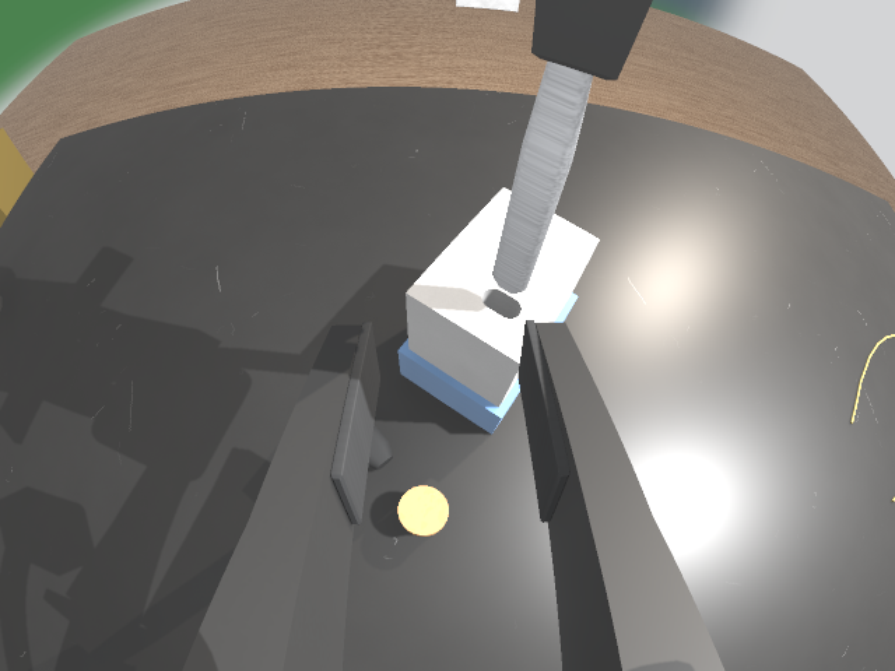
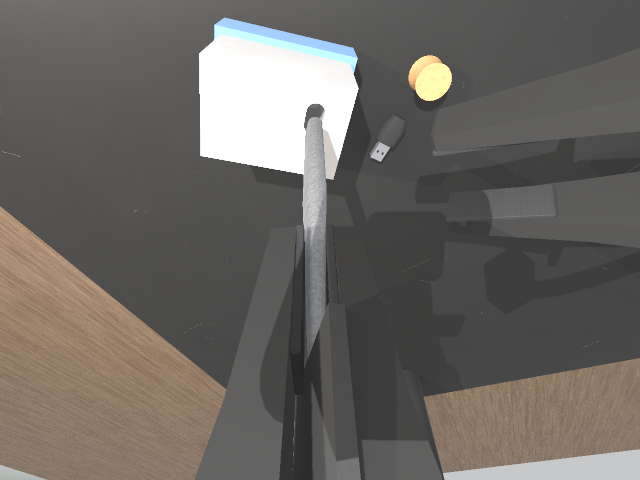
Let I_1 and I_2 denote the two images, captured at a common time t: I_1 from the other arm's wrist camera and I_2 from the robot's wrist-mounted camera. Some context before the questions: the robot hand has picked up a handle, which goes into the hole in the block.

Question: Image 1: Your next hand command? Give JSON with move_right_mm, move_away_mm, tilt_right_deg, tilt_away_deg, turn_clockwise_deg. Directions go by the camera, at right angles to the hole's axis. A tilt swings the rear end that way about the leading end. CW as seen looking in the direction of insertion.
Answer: {"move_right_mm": -0.3, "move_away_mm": -0.4, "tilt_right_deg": 0, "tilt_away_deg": 0, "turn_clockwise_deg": 0}
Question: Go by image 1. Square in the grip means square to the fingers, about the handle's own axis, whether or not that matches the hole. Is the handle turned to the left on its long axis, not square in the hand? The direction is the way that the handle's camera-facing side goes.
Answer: Yes
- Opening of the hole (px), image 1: (501, 303)
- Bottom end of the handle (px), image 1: (507, 286)
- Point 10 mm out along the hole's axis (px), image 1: (506, 286)
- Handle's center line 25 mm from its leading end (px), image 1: (523, 233)
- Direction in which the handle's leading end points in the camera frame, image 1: [-0.05, 0.45, 0.89]
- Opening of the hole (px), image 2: (314, 119)
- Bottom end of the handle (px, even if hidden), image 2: (313, 127)
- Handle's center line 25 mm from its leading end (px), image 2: (313, 153)
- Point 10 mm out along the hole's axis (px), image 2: (314, 128)
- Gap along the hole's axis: 9 mm
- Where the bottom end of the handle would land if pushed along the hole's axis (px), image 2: (313, 118)
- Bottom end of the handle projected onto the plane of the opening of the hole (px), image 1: (502, 302)
